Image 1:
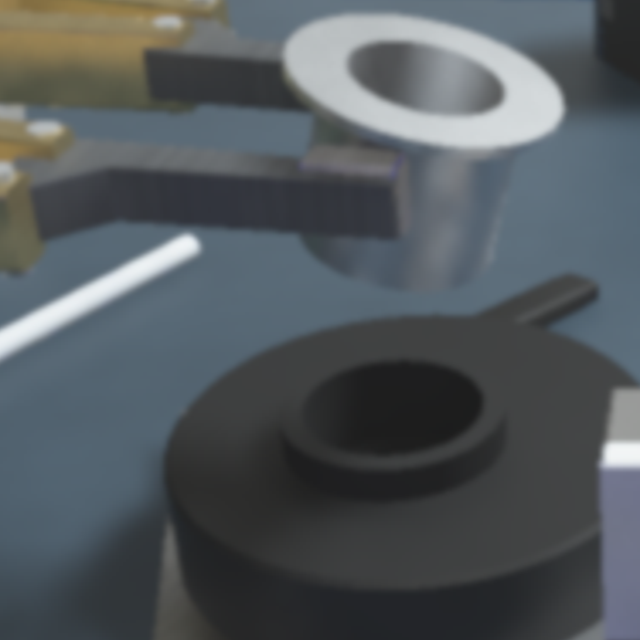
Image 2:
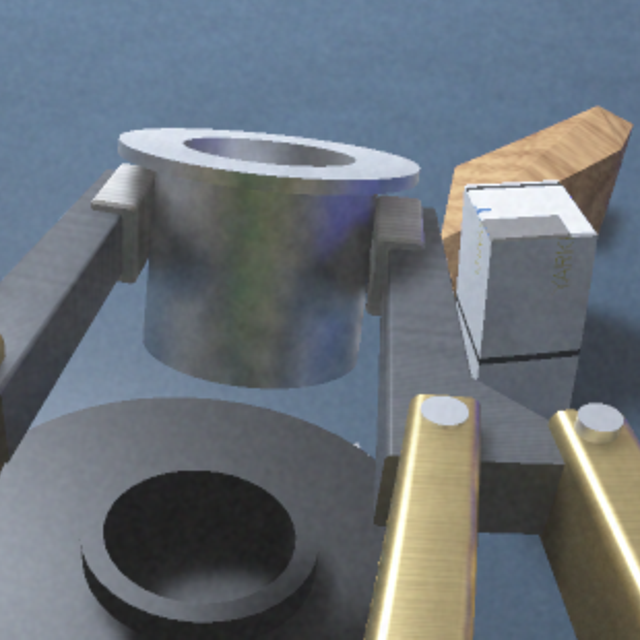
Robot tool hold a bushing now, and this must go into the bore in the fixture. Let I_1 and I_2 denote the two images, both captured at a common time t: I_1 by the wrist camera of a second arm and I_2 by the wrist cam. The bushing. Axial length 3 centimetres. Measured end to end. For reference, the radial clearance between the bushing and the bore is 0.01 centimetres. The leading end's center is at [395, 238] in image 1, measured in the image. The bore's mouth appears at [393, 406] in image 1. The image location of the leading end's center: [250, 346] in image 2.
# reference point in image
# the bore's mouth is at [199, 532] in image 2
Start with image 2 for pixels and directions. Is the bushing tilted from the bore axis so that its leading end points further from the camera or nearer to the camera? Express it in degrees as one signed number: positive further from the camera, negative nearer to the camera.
-14

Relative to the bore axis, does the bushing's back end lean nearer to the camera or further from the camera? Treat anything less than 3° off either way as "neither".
further
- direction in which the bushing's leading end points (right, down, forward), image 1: [-0.28, 0.80, 0.53]

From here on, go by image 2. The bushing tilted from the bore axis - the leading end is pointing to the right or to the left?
left

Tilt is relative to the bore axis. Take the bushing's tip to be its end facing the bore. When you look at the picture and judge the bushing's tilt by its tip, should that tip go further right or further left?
The tip should go further right.

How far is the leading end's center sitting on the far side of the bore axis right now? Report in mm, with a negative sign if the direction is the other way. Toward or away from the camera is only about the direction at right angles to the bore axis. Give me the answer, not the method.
4

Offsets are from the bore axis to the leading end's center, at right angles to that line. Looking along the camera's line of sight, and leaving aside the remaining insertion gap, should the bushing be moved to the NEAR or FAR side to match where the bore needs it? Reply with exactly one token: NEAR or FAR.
NEAR

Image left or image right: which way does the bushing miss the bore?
Image right
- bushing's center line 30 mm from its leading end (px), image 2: [269, 154]
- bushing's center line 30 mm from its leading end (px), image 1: [426, 80]
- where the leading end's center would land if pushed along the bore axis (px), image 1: [410, 426]
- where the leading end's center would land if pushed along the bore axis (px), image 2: [239, 518]
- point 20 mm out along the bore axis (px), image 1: [385, 311]
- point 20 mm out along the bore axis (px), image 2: [201, 448]

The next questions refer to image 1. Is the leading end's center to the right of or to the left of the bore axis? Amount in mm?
right, 3 mm

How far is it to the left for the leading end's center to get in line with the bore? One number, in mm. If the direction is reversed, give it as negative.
3
